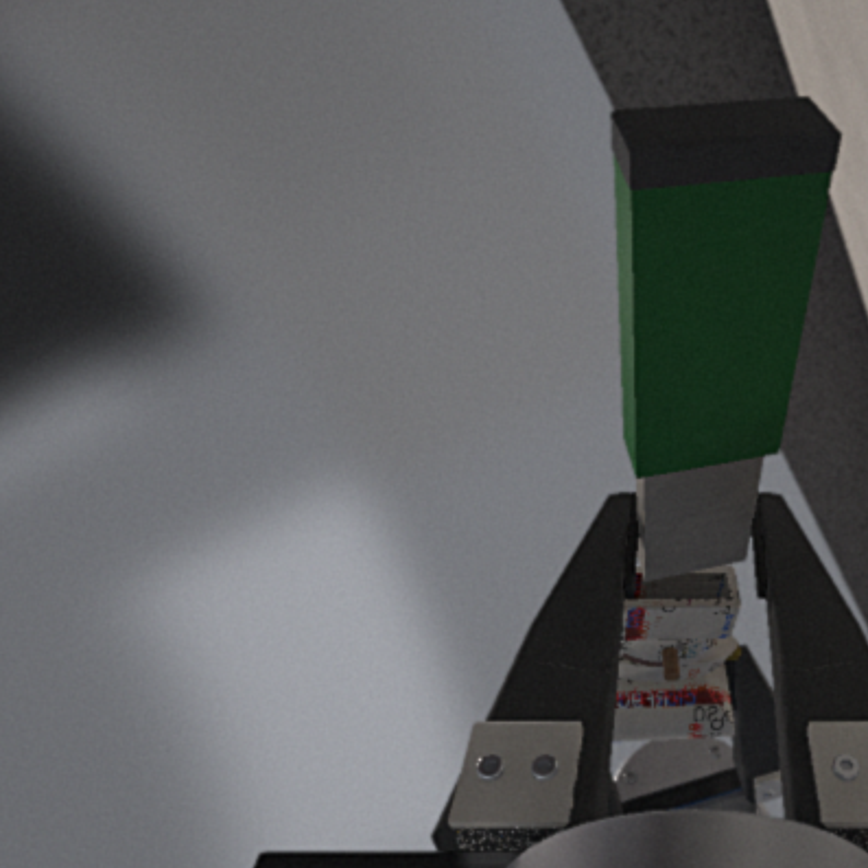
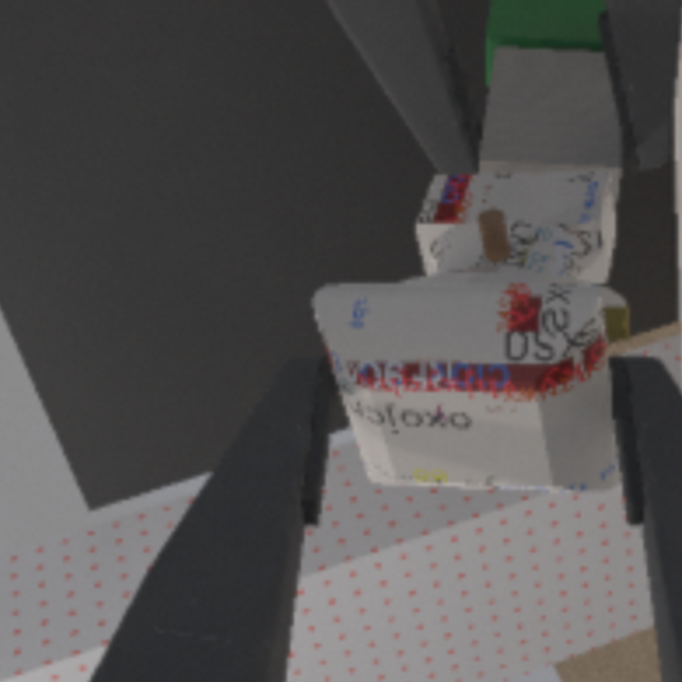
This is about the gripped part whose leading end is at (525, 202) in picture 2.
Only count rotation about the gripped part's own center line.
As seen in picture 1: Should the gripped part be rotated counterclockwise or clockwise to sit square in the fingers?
Counterclockwise

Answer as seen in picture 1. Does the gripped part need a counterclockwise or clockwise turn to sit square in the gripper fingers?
Counterclockwise
